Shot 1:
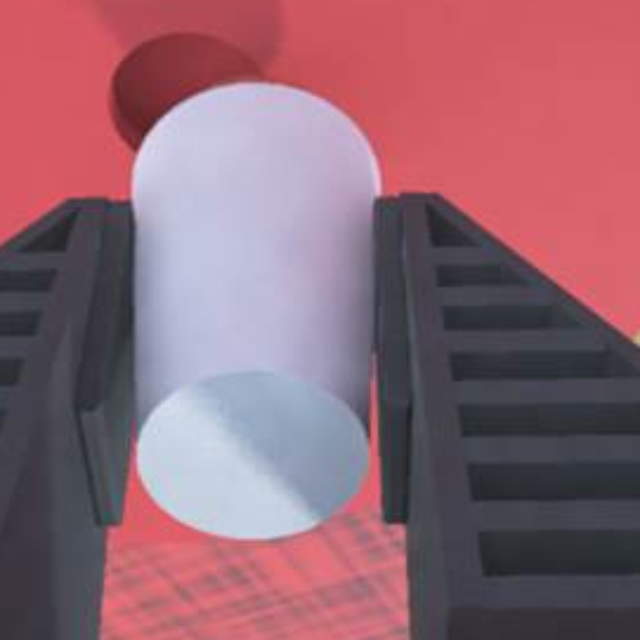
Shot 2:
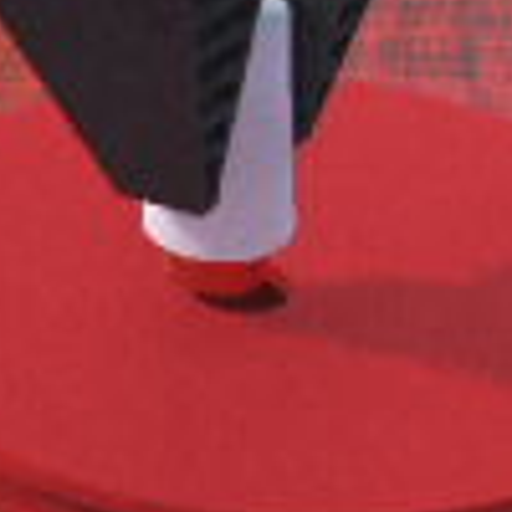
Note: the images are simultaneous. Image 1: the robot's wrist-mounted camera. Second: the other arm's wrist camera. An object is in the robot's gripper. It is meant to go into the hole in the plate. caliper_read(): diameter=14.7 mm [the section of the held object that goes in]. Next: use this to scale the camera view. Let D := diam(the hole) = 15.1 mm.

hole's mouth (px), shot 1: [190, 105]
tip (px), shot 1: [257, 144]
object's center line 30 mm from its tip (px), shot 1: [254, 365]
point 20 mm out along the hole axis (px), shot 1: [172, 237]
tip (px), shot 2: [215, 267]
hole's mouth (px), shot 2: [241, 285]
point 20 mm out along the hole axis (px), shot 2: [247, 160]
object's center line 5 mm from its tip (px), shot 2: [217, 237]
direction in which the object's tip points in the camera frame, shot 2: [-0.10, 0.79, 0.61]
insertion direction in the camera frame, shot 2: [-0.09, 0.81, 0.58]
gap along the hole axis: 5.6 mm
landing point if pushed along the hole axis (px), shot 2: [214, 302]
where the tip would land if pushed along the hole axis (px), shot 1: [259, 110]
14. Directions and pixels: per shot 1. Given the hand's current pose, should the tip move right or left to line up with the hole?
left
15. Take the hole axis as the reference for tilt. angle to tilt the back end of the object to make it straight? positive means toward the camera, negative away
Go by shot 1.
-2.0°
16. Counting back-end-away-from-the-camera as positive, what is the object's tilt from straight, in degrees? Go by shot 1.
-2.0 degrees
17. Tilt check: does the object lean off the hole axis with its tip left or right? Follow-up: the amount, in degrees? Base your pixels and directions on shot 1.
left, 1.3°
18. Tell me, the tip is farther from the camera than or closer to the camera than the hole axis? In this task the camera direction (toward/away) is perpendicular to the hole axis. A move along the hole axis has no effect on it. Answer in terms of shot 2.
closer
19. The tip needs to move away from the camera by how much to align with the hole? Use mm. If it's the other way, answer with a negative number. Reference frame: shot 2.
5.0
